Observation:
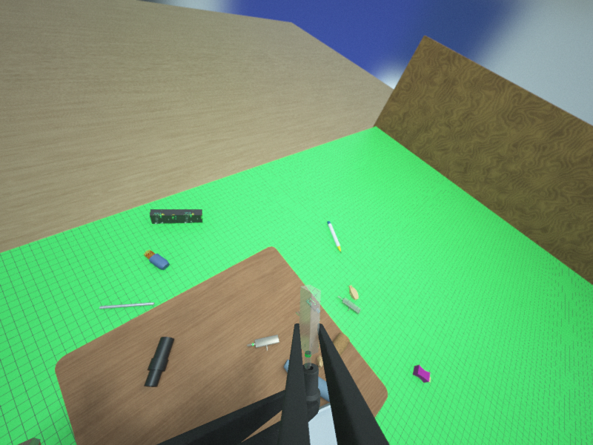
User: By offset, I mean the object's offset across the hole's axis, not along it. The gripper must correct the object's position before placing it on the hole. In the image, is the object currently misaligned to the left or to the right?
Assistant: To the left

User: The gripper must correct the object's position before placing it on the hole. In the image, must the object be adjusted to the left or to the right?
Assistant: To the right

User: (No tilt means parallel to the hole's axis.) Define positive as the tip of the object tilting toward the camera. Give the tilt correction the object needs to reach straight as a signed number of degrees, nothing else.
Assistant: 3
